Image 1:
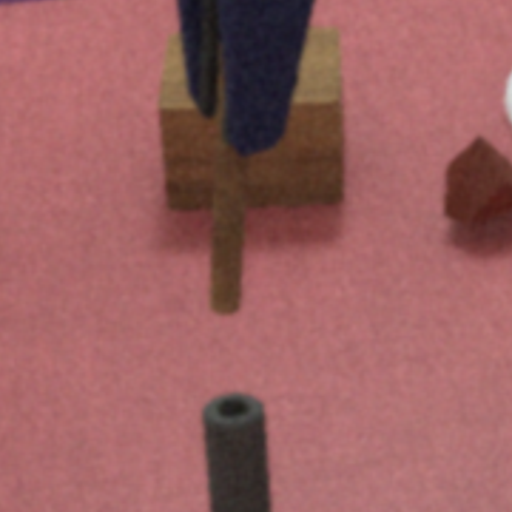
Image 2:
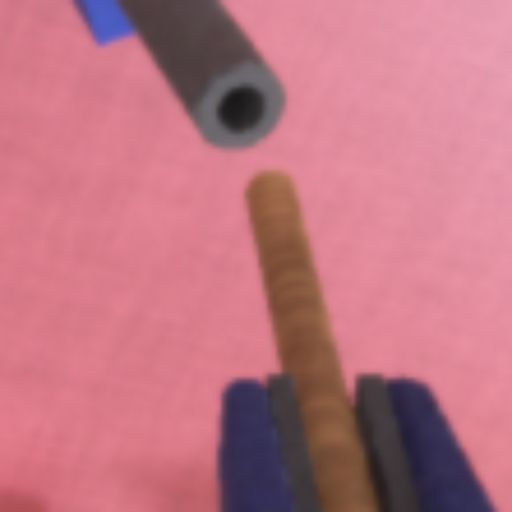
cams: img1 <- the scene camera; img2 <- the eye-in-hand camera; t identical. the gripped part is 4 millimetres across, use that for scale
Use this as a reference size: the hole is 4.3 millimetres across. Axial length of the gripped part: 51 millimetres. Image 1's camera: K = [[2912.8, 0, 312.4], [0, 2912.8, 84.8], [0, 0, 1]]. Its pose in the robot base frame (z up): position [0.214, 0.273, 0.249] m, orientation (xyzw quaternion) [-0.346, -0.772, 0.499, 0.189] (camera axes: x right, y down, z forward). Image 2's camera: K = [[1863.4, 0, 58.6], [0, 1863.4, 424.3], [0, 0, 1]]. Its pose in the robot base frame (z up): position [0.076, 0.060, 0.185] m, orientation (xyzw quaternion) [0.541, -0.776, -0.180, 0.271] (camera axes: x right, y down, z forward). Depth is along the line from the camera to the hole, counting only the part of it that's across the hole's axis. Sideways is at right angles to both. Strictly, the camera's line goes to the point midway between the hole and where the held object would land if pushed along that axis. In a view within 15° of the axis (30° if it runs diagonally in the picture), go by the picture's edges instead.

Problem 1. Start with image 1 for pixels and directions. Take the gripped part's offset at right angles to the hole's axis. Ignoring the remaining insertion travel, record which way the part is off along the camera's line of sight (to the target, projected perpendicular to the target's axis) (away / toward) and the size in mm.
Toward, 3.7 mm

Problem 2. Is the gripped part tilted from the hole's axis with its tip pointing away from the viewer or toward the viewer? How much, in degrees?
Away, 10°

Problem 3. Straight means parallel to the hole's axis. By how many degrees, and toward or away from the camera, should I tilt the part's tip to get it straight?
10 degrees, toward the camera.

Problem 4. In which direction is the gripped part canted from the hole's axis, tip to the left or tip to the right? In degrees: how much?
Left, 6°

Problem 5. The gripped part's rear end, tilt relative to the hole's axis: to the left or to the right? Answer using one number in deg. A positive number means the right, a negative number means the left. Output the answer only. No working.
6
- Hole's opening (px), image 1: (233, 408)
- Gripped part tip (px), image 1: (224, 307)
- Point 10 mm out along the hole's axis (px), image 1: (228, 342)
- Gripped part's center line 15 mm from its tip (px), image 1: (229, 215)
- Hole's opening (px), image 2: (241, 109)
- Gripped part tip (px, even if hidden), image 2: (269, 190)
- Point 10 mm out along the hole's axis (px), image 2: (278, 163)
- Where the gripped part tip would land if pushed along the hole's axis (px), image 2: (206, 94)
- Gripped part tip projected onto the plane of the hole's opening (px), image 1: (233, 423)
